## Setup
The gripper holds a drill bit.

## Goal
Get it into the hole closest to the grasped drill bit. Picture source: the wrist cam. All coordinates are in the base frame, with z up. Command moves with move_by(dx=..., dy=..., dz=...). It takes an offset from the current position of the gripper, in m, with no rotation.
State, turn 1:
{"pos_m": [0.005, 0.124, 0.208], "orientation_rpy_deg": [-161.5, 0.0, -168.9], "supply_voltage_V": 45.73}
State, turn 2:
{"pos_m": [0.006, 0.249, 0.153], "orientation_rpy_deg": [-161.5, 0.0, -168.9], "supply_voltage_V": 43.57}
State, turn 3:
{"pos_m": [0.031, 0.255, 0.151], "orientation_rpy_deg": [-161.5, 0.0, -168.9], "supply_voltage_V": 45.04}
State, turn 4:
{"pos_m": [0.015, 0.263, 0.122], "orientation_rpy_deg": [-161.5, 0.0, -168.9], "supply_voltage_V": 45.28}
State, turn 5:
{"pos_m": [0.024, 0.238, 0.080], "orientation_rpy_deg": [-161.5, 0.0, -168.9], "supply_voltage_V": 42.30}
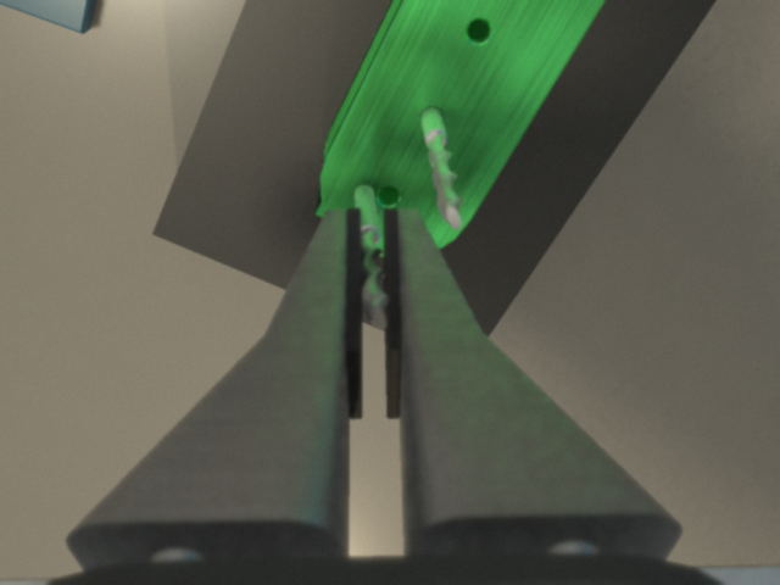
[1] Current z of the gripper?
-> 0.080 m
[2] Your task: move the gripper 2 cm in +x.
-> move_by(dx=0.020, dy=0.000, dz=0.000)
